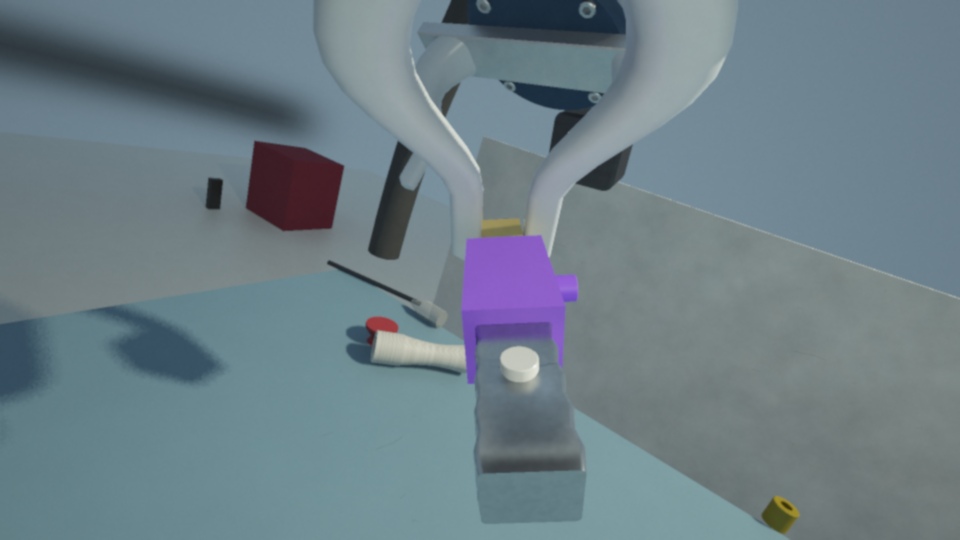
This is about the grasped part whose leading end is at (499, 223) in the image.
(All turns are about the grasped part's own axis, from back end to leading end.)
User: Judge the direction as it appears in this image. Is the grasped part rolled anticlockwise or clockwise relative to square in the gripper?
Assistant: Anticlockwise
